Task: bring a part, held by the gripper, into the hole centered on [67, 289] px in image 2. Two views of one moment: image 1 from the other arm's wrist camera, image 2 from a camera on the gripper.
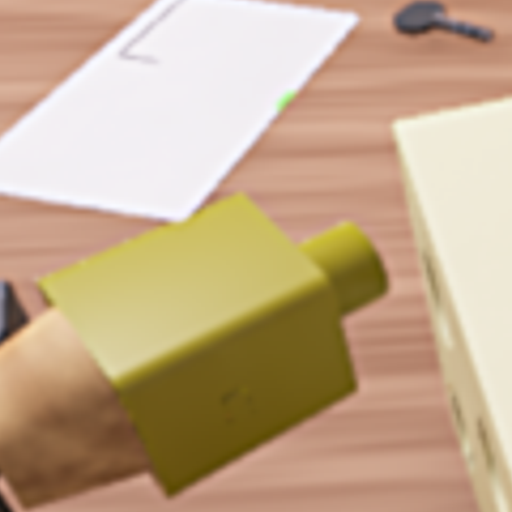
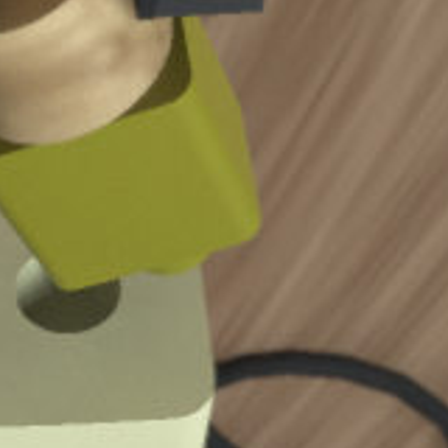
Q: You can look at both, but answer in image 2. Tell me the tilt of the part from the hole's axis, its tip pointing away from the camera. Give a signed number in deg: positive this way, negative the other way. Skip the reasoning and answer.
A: +4
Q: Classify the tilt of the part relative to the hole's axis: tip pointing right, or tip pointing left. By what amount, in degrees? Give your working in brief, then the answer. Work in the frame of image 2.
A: Tip at (174, 236)
30 mm back along its center line: (89, 91)
If it were straight, that would be at (189, 68)
The difference has a component of 99.6 px left
At about 9.21 px/mm, that's 99.6 / 9.21 = 10.8 mm
Its tail end leans asin(10.8 / 30) = 21° that way, so its tip points right
Answer: right, 21 deg
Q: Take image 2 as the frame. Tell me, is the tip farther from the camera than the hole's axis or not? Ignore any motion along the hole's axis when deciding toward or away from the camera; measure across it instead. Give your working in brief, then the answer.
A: Image 2: tip at (174, 236), hole at (67, 289)
Image 1: tip at (367, 258), hole at (436, 298)
Let g be the gap along the axis, d the offset away from image 2's camera, and s the offset to the right in image 2
s ≈ 13.2 mm
In image 2 it looks 6.3 mm out along the axis: 0.57 g + 0.82 d - 0.06 s = 6.3
In image 1 it looks 7.8 mm out along the axis: 1.0 g + 0.04 d + 0.04 s = 7.8
Solving: g = 7.1 mm, d = 3.7 mm
Answer: yes
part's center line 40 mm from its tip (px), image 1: (73, 405)
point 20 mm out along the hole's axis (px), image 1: (281, 338)
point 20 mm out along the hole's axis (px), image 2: (67, 191)
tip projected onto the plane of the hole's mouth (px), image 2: (171, 270)
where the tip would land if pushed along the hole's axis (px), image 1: (418, 246)
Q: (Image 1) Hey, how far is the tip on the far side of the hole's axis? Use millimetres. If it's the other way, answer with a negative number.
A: +11.4
